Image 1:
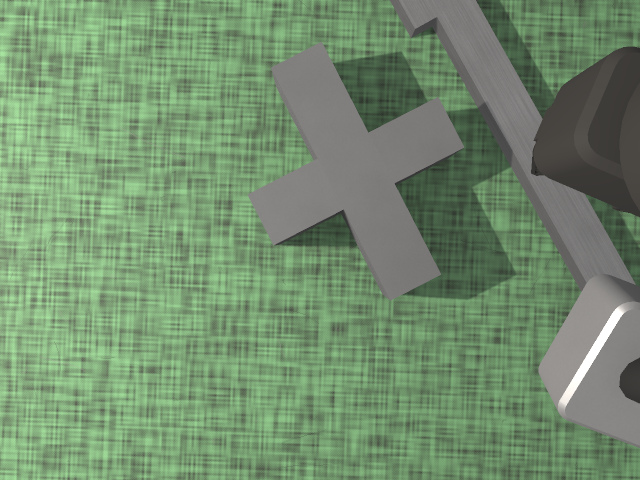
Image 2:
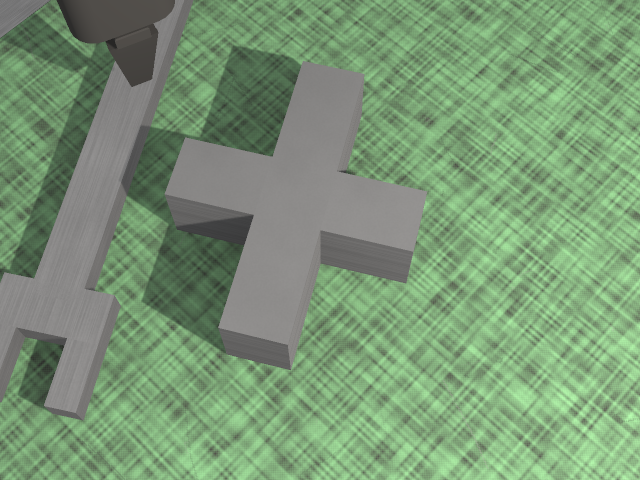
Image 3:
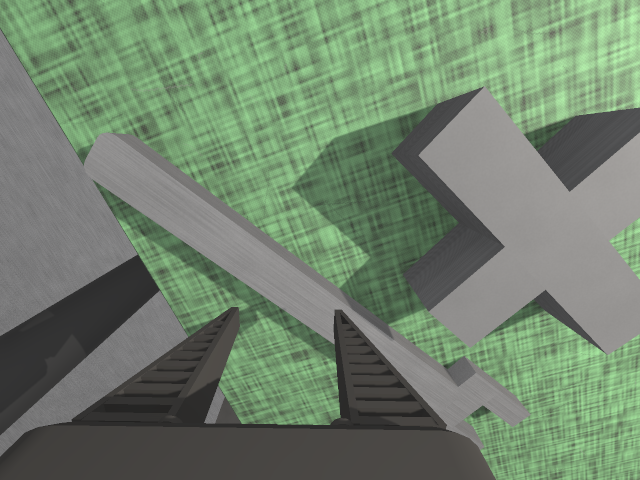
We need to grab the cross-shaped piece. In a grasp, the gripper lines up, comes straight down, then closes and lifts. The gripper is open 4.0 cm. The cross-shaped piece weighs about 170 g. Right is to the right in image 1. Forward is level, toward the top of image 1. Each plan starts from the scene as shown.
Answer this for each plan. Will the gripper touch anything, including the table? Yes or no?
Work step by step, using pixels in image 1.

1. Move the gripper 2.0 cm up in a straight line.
Path of the gripper's tip: (578, 183) to (598, 178)
Height above the table: 3.1 cm to 5.1 cm
Nothing is in the way.
Answer: No

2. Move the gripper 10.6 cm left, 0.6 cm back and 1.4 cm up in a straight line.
Path of the gripper's tip: (578, 183) to (363, 192)
Height above the table: 3.1 cm to 4.5 cm
Nothing is in the way.
Answer: No
